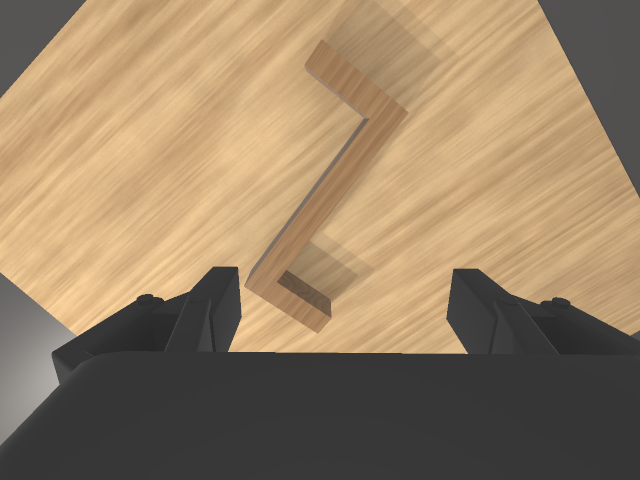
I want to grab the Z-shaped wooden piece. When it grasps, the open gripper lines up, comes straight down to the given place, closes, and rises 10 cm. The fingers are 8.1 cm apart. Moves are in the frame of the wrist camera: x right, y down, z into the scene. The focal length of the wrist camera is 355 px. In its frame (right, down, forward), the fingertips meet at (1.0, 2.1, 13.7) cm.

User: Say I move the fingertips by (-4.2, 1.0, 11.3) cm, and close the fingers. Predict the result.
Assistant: It's held firmly, and lifts cleanly.
